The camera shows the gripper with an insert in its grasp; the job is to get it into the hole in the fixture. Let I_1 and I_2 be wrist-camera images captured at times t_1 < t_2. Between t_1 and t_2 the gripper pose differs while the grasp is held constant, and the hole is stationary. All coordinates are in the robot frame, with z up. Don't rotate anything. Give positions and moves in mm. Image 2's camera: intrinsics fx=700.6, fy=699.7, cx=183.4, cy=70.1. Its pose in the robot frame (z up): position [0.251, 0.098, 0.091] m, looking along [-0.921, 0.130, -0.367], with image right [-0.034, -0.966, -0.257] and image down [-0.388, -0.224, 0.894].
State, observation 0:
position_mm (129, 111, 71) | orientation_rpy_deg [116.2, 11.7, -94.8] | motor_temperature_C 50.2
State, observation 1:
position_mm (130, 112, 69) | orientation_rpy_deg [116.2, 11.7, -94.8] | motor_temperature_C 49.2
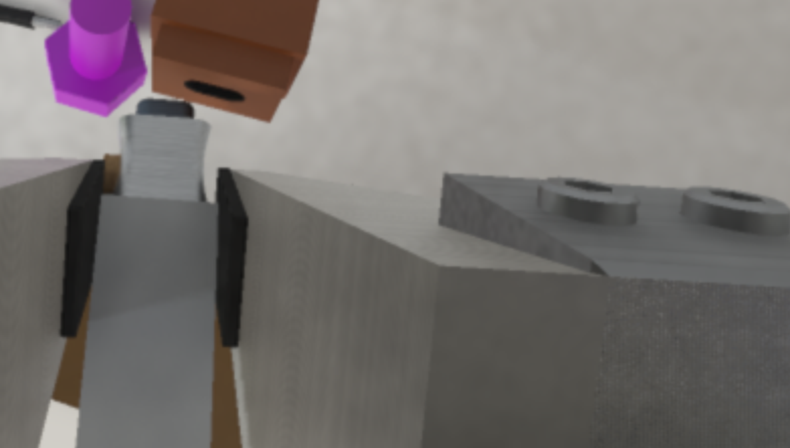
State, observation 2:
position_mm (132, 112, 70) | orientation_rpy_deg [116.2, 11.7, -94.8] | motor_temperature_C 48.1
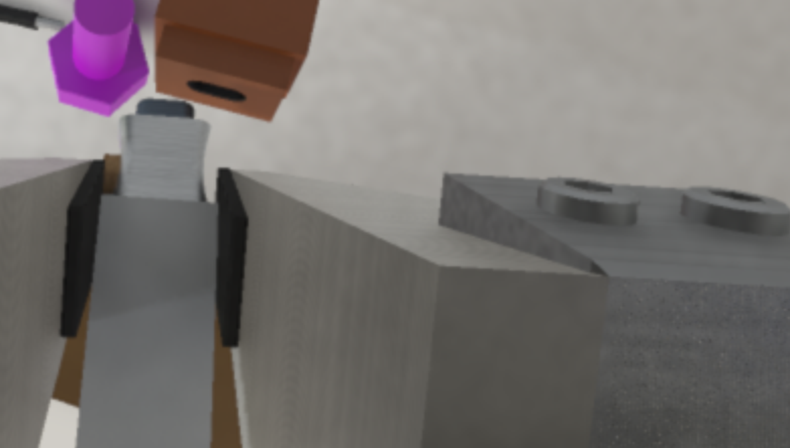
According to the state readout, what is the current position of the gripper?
(132, 112, 70)
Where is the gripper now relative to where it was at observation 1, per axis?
(2, 0, 1)
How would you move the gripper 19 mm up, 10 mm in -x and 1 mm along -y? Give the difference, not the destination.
(-10, -1, 19)
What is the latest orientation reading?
[116.2, 11.7, -94.8]
